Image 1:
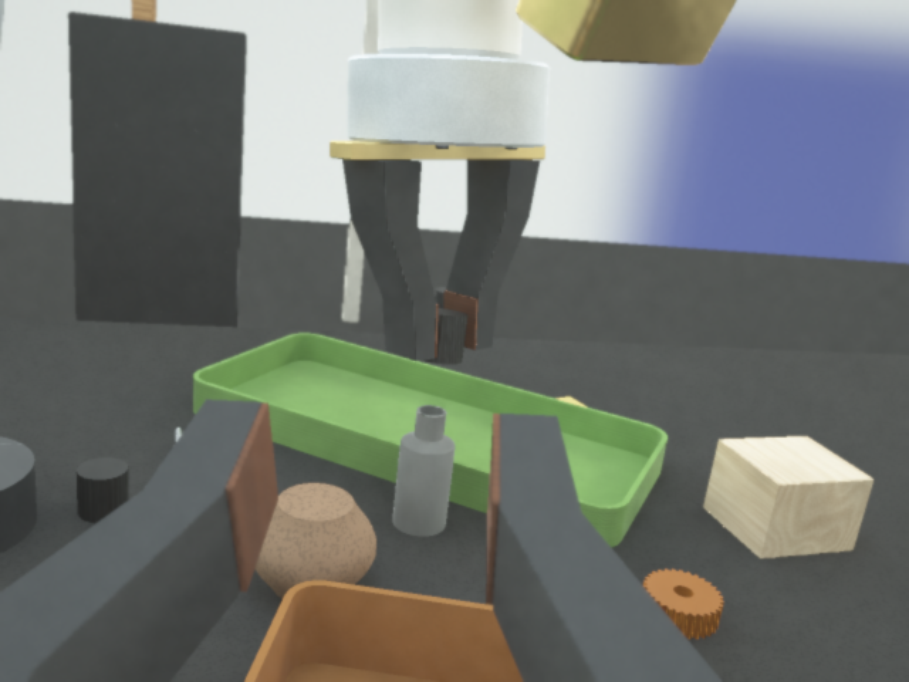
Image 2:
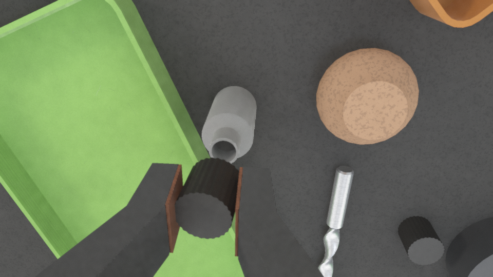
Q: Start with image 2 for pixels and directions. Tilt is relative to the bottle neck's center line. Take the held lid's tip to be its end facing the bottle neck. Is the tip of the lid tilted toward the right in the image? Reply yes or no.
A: yes
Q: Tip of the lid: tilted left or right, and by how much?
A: Right by 4°
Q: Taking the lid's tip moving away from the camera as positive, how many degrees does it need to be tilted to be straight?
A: 7°
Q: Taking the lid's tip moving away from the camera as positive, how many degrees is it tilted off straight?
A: -7°
